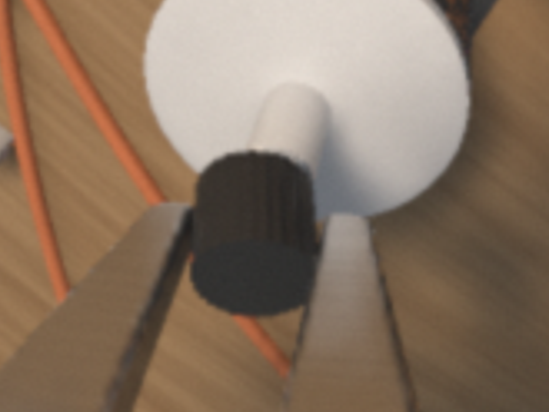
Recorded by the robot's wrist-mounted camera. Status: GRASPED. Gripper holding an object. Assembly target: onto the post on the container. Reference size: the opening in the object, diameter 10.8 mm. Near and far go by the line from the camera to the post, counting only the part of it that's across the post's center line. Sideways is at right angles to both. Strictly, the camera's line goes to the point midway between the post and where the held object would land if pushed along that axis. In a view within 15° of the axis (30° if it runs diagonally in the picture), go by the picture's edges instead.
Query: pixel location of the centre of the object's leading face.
[254, 192]

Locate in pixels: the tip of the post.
[275, 177]

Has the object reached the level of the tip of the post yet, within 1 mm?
No

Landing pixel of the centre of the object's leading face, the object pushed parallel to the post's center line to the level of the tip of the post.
[268, 152]

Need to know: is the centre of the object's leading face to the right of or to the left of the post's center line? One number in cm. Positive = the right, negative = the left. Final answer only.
-0.20

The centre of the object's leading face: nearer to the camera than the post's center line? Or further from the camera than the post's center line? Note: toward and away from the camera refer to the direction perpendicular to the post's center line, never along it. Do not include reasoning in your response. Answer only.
Nearer

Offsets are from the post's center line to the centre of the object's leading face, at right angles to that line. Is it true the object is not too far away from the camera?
Yes

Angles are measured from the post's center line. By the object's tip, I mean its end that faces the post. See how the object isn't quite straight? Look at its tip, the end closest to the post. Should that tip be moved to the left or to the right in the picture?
Right

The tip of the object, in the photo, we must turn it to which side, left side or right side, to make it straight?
right
